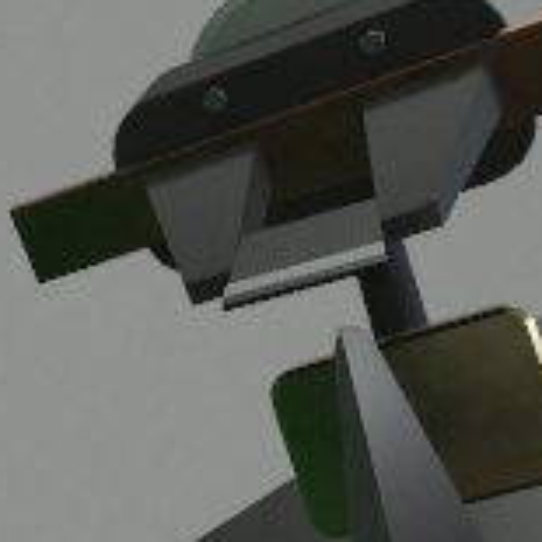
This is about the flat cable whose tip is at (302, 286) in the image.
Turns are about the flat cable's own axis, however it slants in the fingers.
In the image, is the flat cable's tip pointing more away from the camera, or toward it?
Toward
